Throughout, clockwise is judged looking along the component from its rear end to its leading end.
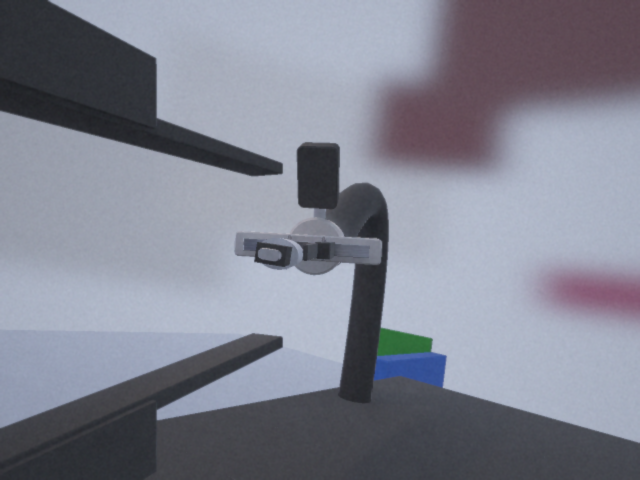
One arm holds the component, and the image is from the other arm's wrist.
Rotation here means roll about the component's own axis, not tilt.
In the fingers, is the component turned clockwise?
no
